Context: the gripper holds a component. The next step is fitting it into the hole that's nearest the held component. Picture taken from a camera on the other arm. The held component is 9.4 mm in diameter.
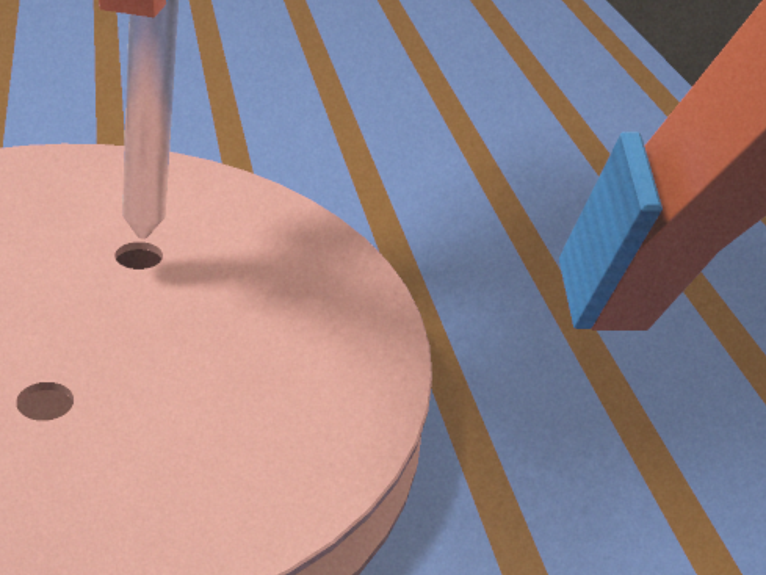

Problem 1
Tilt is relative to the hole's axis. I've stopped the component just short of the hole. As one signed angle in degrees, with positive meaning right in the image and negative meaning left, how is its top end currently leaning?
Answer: 2°
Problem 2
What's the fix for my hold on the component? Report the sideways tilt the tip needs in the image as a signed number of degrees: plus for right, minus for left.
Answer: 2°
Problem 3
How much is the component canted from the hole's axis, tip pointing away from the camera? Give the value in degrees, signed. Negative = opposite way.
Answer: -1
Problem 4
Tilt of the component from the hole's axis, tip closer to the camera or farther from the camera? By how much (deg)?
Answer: 1 degree closer
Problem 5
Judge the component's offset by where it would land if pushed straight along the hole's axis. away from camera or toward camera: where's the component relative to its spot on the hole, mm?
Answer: toward camera, 7.7 mm
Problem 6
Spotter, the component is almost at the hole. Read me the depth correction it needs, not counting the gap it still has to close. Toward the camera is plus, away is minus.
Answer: -7.7 mm
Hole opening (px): (138,255)
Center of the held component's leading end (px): (142,235)
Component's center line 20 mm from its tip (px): (146,154)
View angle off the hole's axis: 55 degrees
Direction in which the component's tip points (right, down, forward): [-0.06, 0.83, 0.56]
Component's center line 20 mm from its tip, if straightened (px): (142,155)
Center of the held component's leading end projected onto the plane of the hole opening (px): (142,275)
